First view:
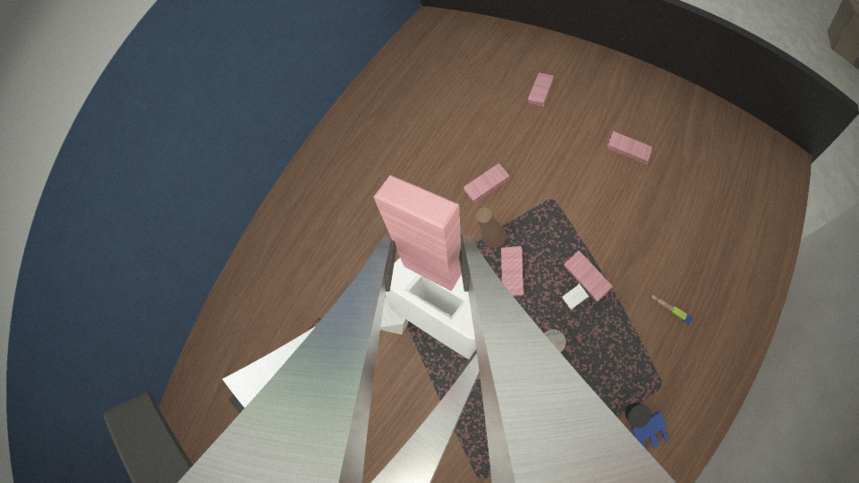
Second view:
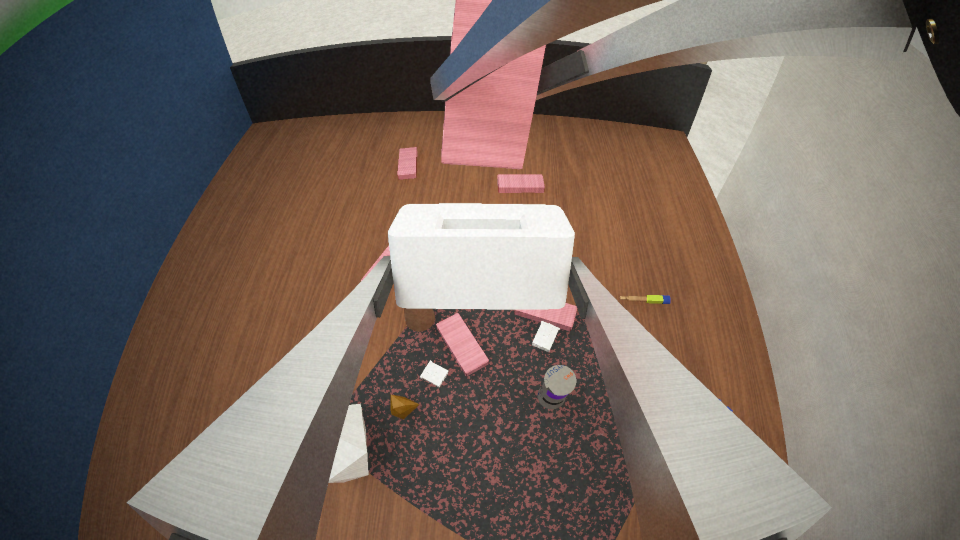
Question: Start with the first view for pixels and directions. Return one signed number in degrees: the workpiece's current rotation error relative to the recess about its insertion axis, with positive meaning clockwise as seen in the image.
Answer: -5.4
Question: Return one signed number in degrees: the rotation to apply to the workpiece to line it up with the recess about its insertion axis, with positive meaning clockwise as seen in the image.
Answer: 5.4
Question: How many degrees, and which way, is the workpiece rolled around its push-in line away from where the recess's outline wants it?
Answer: 5.4° counterclockwise.
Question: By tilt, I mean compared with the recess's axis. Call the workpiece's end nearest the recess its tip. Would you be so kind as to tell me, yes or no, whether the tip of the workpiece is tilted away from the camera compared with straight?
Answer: Yes
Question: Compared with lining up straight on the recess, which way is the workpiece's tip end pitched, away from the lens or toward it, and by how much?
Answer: Away from the lens, 13.5°
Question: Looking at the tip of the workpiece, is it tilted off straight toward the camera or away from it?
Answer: Away
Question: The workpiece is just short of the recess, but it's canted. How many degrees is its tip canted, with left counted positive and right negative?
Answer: -3.0°
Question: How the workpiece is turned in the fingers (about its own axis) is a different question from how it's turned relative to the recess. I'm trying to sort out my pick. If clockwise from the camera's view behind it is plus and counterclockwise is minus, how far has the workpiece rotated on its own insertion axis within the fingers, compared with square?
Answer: 30.4°
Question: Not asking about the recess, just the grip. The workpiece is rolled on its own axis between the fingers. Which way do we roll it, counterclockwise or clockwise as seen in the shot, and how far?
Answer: Counterclockwise, 30.4°
